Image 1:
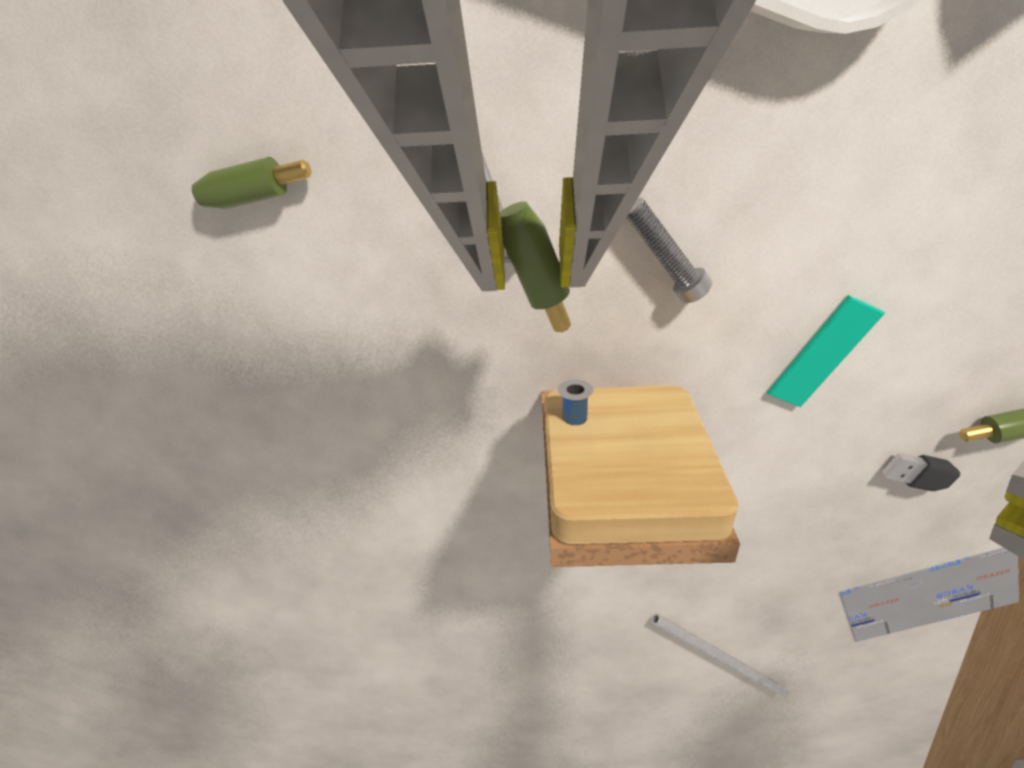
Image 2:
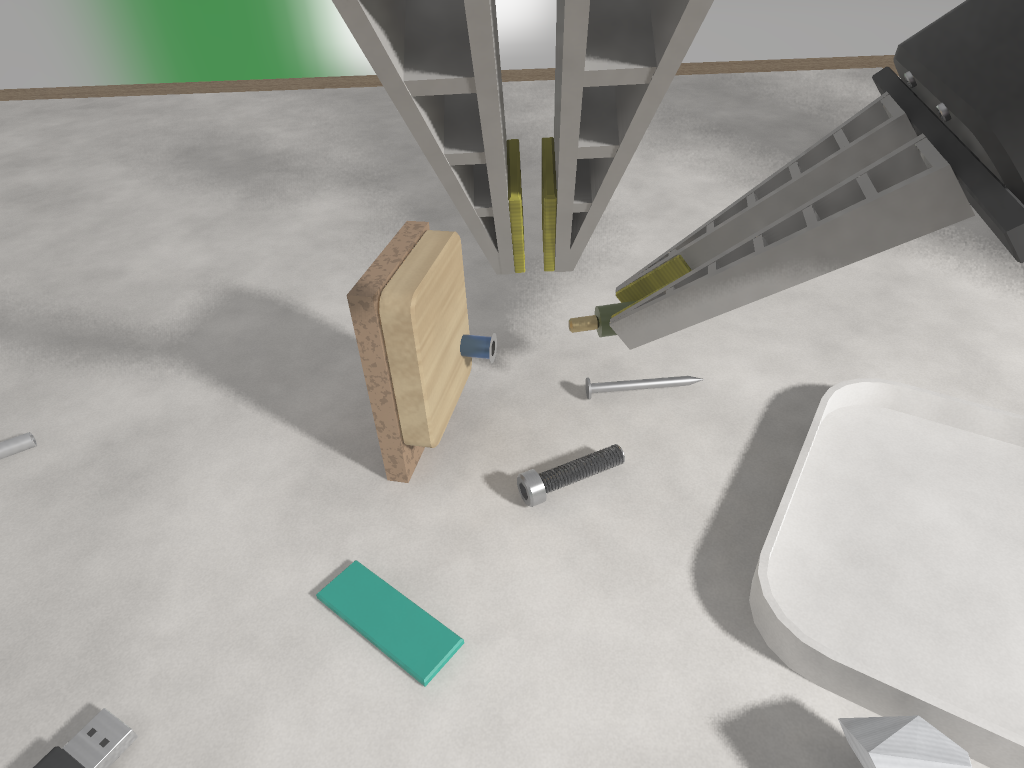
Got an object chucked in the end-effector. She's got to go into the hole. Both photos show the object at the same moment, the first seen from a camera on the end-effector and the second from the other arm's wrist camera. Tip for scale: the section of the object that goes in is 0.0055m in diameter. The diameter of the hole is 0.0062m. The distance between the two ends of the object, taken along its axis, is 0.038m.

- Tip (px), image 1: (563, 328)
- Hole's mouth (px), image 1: (575, 389)
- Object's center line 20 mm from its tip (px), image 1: (538, 269)
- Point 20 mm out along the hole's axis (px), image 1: (576, 337)
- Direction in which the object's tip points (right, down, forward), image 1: [0.38, 0.74, 0.55]
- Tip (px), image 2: (569, 325)
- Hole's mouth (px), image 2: (493, 348)
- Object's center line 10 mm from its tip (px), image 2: (595, 322)
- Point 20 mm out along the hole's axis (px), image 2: (544, 353)
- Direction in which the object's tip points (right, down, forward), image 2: [-0.99, 0.14, -0.05]
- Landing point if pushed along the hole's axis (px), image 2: (494, 319)
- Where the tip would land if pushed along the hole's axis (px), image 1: (563, 408)
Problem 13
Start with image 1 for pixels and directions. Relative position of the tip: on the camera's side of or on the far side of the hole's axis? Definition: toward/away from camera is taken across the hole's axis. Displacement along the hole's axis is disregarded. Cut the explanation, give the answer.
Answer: Camera's side
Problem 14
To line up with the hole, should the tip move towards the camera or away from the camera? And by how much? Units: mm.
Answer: 10 mm away
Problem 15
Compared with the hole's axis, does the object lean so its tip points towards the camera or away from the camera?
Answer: Away
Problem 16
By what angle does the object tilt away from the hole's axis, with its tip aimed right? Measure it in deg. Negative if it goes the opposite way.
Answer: 19.3
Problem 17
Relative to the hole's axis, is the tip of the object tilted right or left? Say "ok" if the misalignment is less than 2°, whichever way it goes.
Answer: Right
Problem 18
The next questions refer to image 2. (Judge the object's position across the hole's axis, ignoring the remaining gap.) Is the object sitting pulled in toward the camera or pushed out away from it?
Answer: Pulled in toward the camera, 2 mm.
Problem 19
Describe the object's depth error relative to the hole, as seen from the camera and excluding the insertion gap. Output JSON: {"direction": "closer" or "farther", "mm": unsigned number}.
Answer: {"direction": "closer", "mm": 2}
